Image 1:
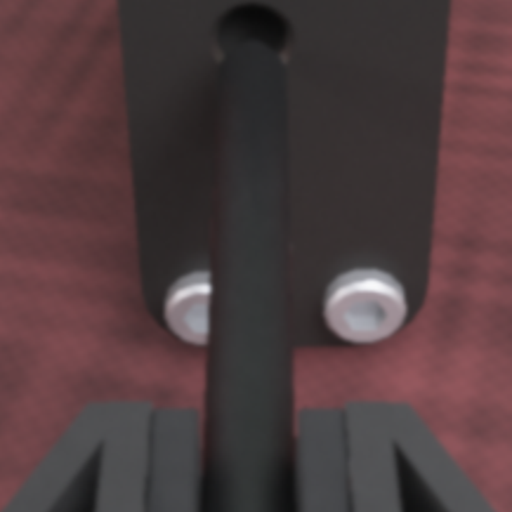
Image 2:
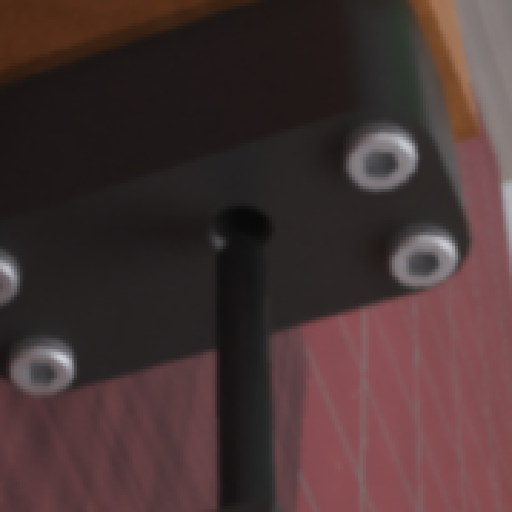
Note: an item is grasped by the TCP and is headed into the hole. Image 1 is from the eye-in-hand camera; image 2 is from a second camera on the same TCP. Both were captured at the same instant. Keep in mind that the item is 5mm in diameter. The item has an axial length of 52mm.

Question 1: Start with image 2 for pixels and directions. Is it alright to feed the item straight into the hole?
Yes. It's lined up and straight, so guide it straight in.
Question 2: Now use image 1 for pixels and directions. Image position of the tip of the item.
[252, 51]
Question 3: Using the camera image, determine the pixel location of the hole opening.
[252, 40]
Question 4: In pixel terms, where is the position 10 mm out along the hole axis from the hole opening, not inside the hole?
[252, 115]
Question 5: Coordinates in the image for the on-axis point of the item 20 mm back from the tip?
[250, 217]
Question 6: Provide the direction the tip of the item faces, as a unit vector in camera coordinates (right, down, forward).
[0.01, -0.64, 0.77]
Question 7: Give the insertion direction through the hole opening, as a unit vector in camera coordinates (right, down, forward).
[0.00, -0.64, 0.77]
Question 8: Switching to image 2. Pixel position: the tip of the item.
[240, 240]
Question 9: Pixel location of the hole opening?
[240, 229]
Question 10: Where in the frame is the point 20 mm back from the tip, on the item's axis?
[244, 383]
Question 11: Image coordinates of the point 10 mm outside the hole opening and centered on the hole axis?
[242, 297]
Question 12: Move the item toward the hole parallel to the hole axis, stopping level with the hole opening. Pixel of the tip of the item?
[240, 229]
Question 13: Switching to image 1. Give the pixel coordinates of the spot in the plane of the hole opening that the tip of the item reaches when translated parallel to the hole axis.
[252, 40]
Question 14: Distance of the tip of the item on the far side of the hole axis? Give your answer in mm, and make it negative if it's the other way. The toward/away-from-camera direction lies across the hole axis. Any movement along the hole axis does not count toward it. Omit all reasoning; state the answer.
0
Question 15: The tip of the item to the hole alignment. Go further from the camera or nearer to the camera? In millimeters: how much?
0 mm
